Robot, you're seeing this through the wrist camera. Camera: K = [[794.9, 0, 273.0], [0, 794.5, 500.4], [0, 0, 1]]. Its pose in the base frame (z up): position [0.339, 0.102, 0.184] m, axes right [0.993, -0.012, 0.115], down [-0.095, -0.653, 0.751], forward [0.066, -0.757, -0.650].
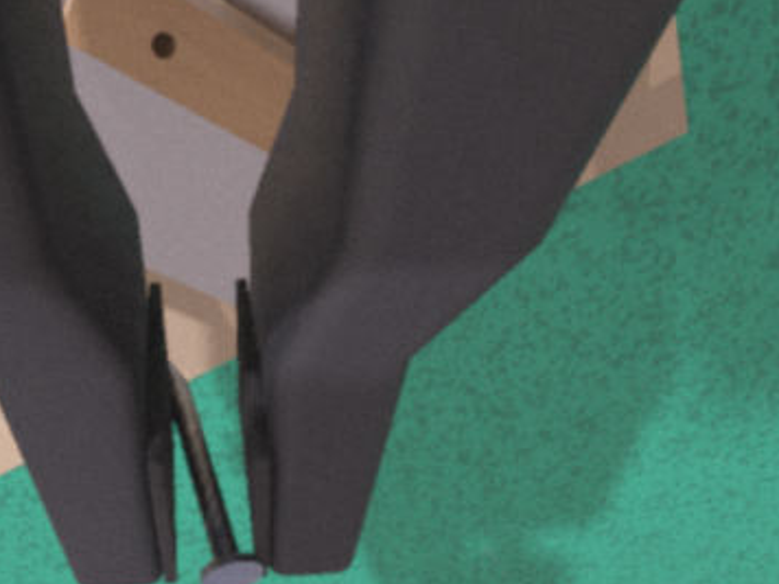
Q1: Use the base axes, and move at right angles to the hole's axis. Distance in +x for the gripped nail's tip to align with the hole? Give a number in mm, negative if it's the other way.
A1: 2
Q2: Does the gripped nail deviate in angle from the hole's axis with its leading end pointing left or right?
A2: Left
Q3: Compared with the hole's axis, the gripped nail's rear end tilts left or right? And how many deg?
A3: Right, 10°
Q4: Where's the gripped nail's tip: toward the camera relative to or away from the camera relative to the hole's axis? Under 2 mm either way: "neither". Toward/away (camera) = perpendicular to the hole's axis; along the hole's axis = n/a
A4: Away
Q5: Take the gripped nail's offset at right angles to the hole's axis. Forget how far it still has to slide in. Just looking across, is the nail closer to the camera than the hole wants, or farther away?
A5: farther away
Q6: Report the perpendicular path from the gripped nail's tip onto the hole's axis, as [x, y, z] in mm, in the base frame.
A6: [1.8, 4.7, 0.0]
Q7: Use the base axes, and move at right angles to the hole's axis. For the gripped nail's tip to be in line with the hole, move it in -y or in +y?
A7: +y
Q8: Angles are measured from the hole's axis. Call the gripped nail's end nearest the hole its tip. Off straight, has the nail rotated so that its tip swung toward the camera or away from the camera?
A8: Toward the camera
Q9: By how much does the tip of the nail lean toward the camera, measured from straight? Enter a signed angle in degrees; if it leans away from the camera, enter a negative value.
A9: 8°
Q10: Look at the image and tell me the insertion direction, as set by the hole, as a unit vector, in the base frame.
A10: [0.00, 0.00, -1.00]
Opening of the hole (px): x=163, y=45
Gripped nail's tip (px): x=170, y=361
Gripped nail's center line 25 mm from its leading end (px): x=228, y=563
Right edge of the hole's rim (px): x=176, y=45
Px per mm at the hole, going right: 6.2
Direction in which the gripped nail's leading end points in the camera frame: [-0.28, -0.82, 0.51]
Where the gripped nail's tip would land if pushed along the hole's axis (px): x=156, y=77
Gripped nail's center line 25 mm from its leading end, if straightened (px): x=179, y=547
